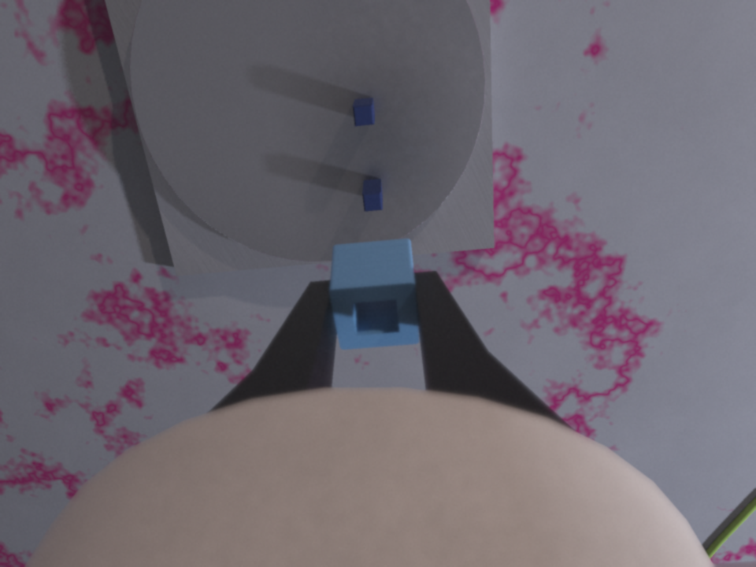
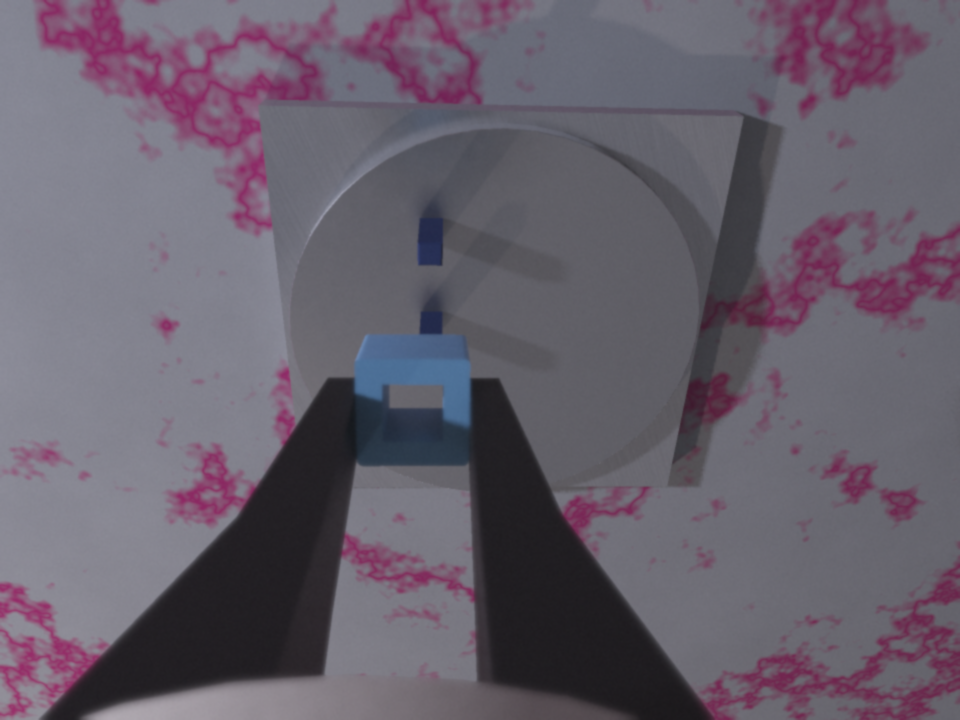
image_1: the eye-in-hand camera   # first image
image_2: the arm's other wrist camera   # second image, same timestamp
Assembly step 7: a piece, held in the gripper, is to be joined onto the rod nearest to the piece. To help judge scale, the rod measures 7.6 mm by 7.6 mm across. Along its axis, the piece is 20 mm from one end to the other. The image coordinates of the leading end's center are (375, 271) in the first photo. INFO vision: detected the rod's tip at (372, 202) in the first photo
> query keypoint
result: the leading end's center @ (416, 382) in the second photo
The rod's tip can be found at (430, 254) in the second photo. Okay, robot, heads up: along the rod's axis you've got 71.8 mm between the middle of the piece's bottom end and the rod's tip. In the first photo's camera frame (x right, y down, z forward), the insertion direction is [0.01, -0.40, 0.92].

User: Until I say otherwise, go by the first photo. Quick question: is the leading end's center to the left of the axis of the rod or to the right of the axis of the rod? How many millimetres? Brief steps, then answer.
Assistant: Leading end at (375, 271), rod at (372, 202)
Gap along the axis ≈ 71.8 mm
Pushed straight on, it lands at (376, 201)
Its miss has a component of 4.1 px to the right
Scale that way ≈ 2.48 px/mm
Offset = 4.1 / 2.48 = 1.7 mm
Answer: right, 1.7 mm

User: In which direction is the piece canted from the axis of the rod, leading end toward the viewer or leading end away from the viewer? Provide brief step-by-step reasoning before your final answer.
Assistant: Leading end at (375, 271)
10 mm back along its center line: (375, 294)
If it were straight, that would be at (374, 286)
The difference has a component of 8.5 px away from the viewer
At about 3.3 px/mm, that's 8.5 / 3.3 = 2.6 mm
Its back end leans asin(2.6 / 10) = 15° that way, so its leading end points toward the viewer
Answer: toward

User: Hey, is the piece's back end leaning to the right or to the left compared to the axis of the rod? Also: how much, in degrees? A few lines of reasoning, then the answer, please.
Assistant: Leading end at (375, 271)
10 mm back along its center line: (375, 294)
If it were straight, that would be at (374, 286)
The difference has a component of 1.0 px to the right
At about 3.65 px/mm, that's 1.0 / 3.65 = 0.3 mm
Its back end leans asin(0.3 / 10) = 2° that way, so its leading end points to the left
Answer: right, 2 degrees

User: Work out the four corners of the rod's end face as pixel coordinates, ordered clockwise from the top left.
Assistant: (363, 195), (379, 193), (381, 209), (365, 210)

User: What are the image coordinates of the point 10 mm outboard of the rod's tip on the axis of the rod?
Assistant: (372, 209)

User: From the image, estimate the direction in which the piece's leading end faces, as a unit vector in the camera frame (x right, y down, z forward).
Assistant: [-0.01, -0.62, 0.78]

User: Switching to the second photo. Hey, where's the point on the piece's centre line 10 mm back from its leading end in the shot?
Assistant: (414, 397)

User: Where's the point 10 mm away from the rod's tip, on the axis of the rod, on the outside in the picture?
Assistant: (429, 268)

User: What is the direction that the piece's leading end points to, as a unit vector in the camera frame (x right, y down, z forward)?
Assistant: [-0.05, -0.26, 0.96]

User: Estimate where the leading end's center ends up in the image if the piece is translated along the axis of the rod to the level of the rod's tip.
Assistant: (424, 255)
